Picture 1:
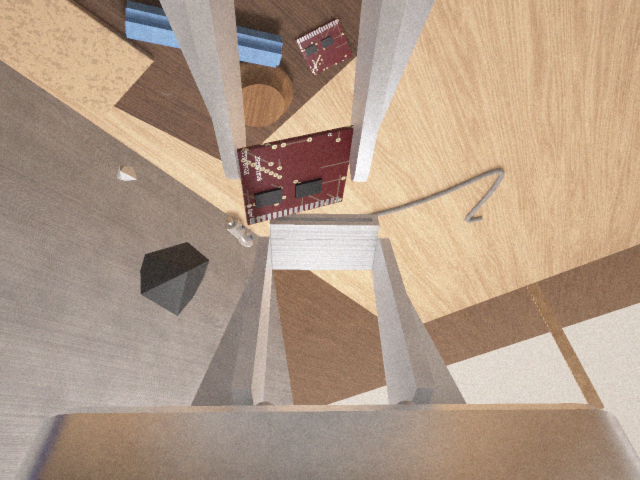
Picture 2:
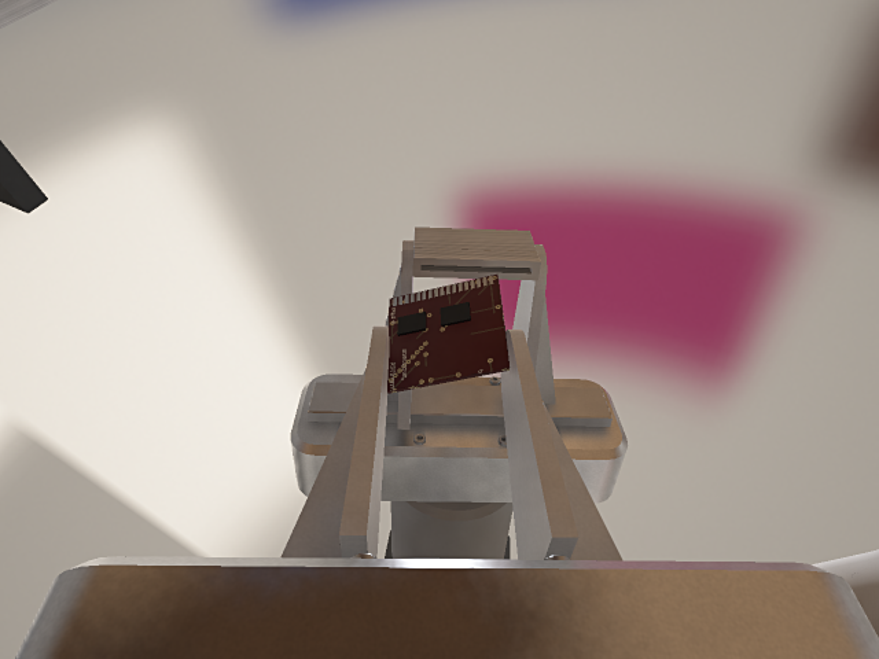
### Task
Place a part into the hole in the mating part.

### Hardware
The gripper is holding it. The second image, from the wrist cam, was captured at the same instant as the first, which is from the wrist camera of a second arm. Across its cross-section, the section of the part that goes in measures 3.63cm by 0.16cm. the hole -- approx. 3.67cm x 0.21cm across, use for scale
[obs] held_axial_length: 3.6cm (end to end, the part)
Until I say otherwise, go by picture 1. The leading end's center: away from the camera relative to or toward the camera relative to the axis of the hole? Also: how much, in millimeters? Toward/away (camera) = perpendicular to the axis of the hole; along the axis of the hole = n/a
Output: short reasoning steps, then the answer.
Picture 1: leading end at (295,211), hole at (324,219)
Picture 2: leading end at (443,287), hole at (476,269)
Let g be the gap along the axis, d the offset away from picture 1's camera, and s the offset to the right in picture 1
s ≈ -11.0 mm
In picture 1 it looks 2.2 mm out along the axis: 0.79 g + 0.61 d + 0.03 s = 2.2
In picture 2 it looks 4.2 mm out along the axis: 0.48 g - 0.85 d + 0.2 s = 4.2
Solving: g = 6.3 mm, d = -4.0 mm
Answer: toward, 4.0 mm

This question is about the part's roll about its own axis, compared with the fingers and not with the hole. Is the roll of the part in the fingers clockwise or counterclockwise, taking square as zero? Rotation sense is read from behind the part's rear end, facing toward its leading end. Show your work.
Across its leading end, its midline runs from (247,223) to (341,200)
Square in the fingers, that would run from (245,210) to (344,213)
So it's rolled about 19° counterclockwise
Answer: counterclockwise

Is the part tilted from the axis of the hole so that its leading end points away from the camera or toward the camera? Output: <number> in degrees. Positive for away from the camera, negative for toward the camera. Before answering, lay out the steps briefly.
If it were straight, the part would be seen about 53° from end-on
It's seen about 37° from end-on
Its rear end leans 53 - 37 = 16° toward the camera, so its leading end points away from the camera
Answer: 16

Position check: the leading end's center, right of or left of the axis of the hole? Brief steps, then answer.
Leading end at (295,211), hole at (324,219)
Gap along the axis ≈ 6.2 mm
Pushed straight in, it lands at (295,225)
Its miss has a component of 28.8 px left
Scale that way ≈ 2.63 px/mm
Offset = 28.8 / 2.63 = 11.0 mm
Answer: left

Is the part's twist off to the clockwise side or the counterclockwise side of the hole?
counterclockwise

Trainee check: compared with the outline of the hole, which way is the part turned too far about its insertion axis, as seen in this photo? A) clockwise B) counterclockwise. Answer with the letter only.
B
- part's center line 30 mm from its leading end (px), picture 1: (297,153)
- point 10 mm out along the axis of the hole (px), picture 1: (325,197)
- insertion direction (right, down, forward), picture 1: [-0.04, 0.76, 0.65]
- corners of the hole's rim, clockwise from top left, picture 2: (420,264), (532,268), (531,273), (420,270)
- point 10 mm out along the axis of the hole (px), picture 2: (478,284)
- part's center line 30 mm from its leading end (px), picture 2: (446,363)
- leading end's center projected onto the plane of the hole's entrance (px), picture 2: (442,278)

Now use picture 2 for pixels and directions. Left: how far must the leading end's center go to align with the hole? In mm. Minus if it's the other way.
-11.5

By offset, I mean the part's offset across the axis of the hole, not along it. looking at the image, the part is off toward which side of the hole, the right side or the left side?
the left side

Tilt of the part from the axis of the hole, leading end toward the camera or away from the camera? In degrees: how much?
toward, 16°

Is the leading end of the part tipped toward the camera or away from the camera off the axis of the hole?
toward
